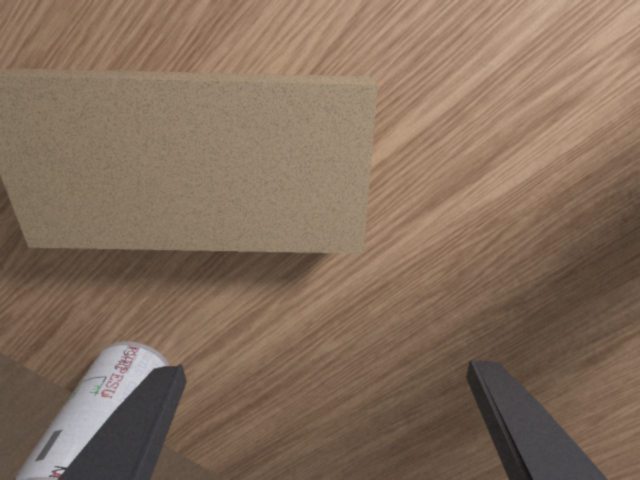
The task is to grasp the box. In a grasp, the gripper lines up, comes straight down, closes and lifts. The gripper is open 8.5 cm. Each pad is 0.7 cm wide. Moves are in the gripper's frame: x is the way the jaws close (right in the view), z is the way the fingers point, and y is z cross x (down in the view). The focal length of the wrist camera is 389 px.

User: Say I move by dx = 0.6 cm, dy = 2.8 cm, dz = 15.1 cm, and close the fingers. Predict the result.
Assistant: A finger hits the box on the way in.

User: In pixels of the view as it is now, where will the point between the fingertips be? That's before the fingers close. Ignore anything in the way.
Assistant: (331, 228)

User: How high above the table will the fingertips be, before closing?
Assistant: 2.2 cm

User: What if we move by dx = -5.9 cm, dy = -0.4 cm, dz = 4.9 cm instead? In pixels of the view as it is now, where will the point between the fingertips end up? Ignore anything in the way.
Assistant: (179, 272)

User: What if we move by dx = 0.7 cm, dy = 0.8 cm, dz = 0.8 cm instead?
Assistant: (347, 368)

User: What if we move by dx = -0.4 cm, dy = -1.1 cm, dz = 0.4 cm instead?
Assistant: (311, 333)

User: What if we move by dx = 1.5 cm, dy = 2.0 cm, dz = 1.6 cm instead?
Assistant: (368, 375)

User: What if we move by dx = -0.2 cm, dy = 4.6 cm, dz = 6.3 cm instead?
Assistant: (321, 339)

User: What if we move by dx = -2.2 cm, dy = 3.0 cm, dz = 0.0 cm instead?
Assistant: (260, 435)

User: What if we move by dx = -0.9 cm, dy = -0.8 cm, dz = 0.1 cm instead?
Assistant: (295, 351)

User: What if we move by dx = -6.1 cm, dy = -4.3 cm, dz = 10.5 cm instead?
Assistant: (197, 143)
